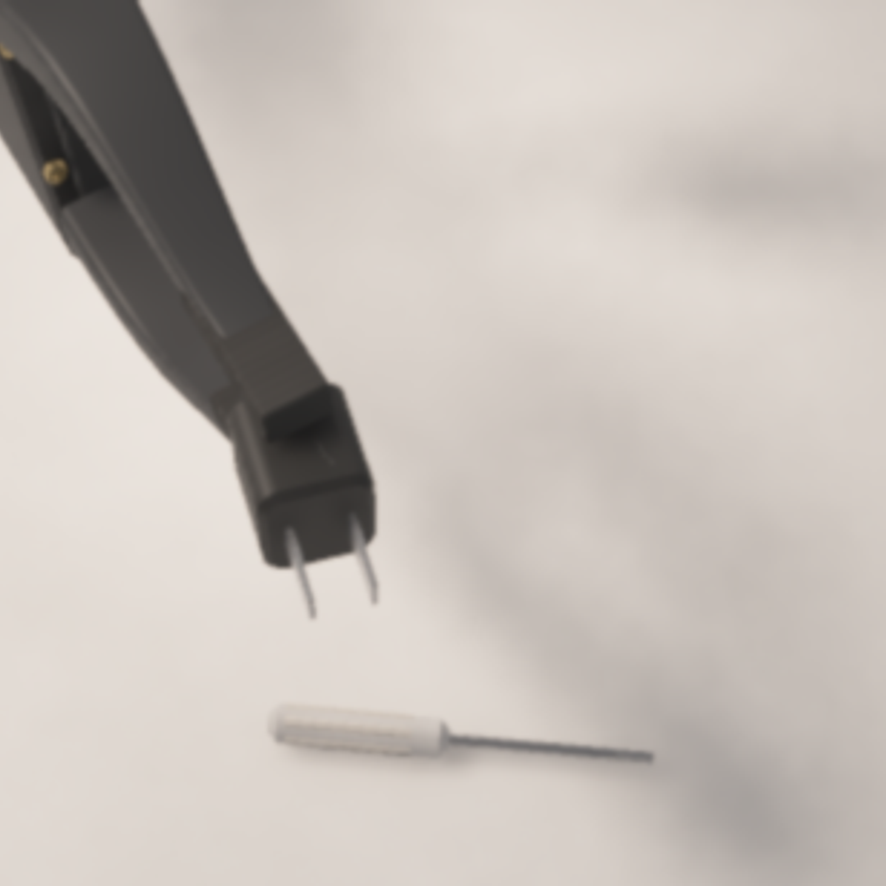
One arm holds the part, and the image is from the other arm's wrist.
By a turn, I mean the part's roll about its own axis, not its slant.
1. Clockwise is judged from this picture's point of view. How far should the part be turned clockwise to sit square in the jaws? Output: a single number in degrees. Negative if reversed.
-5
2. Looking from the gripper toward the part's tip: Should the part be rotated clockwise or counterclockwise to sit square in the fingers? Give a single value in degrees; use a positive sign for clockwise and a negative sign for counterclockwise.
+5
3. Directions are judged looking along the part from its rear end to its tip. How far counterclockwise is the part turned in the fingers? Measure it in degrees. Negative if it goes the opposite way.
+5
